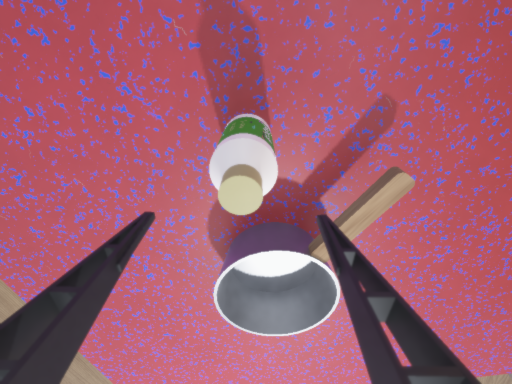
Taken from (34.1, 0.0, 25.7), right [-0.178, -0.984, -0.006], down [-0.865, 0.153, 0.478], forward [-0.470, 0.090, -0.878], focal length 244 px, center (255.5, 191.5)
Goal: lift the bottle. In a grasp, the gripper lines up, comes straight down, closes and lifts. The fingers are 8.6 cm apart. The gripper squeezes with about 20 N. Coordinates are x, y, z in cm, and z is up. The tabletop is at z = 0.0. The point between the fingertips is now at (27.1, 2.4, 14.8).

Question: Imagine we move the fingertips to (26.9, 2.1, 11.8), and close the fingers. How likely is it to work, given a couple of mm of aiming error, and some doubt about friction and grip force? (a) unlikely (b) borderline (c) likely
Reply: c
